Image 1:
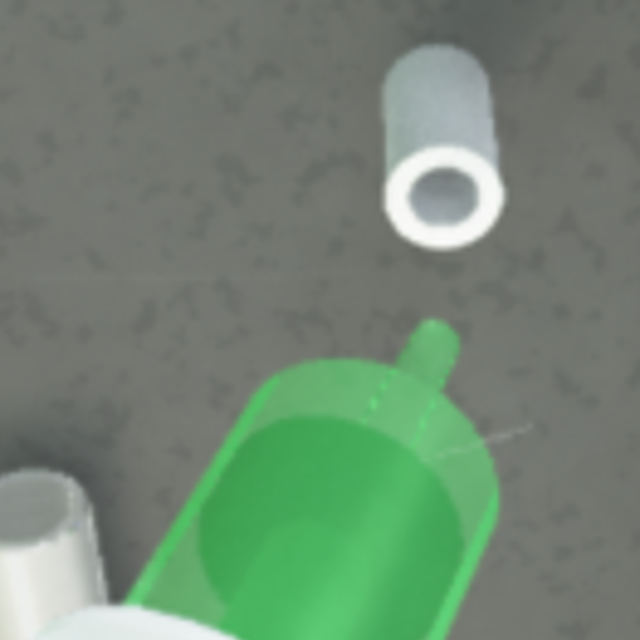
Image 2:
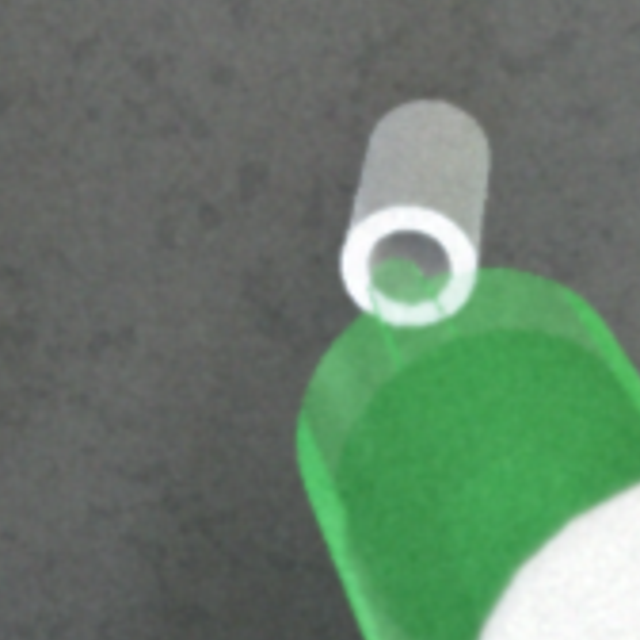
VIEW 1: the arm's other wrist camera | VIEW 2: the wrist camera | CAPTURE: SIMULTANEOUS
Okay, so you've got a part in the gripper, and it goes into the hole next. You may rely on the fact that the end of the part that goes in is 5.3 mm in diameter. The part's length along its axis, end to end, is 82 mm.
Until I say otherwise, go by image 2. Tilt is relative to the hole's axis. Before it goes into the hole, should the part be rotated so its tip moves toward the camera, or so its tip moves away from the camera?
It should be rotated so its tip moves toward the camera.
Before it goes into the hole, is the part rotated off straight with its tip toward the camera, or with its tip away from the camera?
It's rotated with its tip away from the camera.
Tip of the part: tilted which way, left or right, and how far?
18° to the left
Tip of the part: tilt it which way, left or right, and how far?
18° to the right
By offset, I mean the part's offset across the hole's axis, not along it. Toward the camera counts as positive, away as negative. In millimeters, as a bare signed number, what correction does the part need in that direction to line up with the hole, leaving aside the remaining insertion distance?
-6.3
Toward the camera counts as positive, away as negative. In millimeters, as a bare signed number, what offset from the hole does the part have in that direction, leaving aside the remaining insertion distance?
6.3
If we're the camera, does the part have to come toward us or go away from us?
away from us
